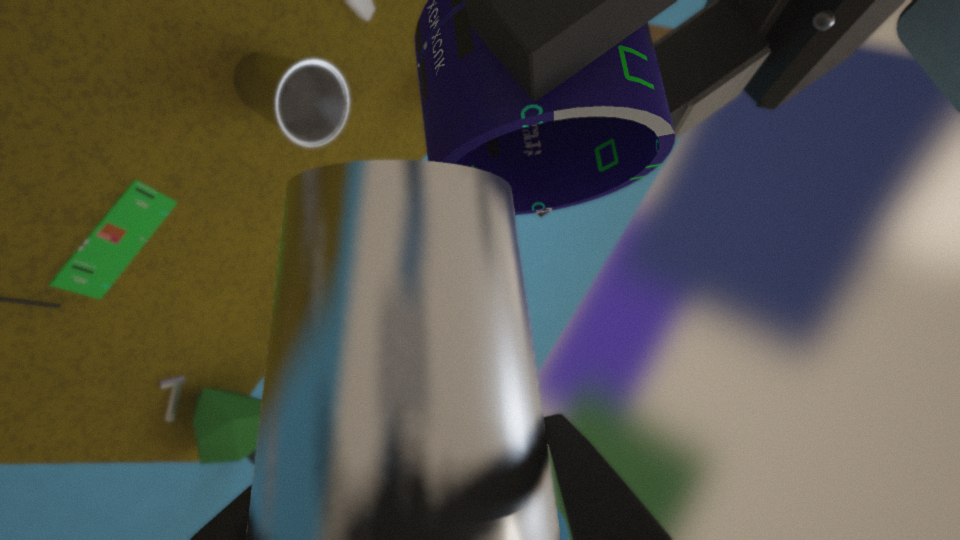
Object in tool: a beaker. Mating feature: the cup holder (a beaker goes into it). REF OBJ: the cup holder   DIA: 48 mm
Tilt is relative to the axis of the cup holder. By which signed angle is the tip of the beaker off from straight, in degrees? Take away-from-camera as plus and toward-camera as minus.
-7.1°
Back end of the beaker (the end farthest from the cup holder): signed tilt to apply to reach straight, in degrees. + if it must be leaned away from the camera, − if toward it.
-7.1°
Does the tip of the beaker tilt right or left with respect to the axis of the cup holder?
Right
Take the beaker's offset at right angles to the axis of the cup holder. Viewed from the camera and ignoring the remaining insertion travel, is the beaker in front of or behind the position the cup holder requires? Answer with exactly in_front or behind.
in_front
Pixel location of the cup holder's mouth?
x=548, y=174
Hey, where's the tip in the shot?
x=403, y=194
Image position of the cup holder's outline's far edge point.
x=540, y=209
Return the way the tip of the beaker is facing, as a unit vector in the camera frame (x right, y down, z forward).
[-0.03, -1.00, 0.07]
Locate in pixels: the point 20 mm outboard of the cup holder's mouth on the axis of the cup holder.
x=563, y=259
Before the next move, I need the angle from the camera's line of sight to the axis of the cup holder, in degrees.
67.8°
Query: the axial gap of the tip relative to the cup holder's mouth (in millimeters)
6 mm
